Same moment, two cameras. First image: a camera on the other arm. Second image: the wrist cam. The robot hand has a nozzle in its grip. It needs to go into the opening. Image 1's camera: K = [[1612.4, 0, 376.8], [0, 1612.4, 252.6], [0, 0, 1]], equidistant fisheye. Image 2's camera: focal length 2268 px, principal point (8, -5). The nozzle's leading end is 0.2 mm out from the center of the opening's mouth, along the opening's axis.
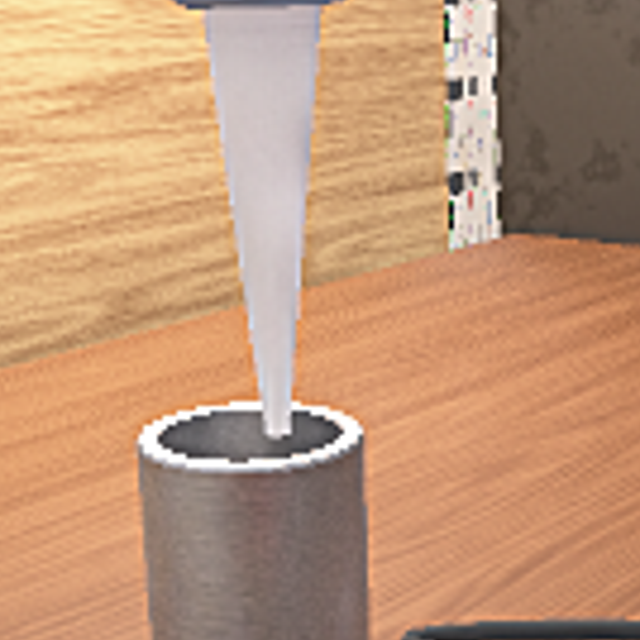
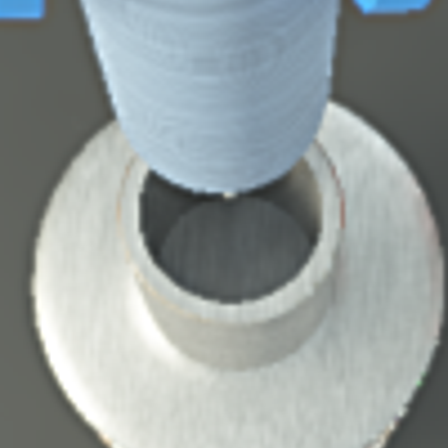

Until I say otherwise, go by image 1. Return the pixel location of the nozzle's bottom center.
(277, 432)
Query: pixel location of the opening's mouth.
(250, 433)
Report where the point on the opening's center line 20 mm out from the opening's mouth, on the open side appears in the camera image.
(241, 226)
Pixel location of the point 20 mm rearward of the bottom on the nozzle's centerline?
(269, 224)
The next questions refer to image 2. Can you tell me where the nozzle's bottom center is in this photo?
(229, 183)
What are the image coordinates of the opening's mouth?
(230, 211)
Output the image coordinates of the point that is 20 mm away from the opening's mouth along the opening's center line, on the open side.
(226, 171)
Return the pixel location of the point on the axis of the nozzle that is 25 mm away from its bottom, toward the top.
(224, 129)
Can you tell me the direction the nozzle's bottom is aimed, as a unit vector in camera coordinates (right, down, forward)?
[0.11, 0.26, 0.96]
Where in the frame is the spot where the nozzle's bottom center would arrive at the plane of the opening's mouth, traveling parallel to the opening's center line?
(229, 183)
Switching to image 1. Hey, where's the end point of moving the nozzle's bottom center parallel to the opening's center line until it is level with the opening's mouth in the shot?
(277, 434)
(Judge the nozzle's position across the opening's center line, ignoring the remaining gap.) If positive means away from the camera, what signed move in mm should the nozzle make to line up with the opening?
+0.7 mm
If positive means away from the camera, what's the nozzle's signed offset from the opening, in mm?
-0.7 mm
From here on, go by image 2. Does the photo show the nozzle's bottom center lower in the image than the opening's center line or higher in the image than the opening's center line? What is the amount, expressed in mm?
Higher, 2.7 mm
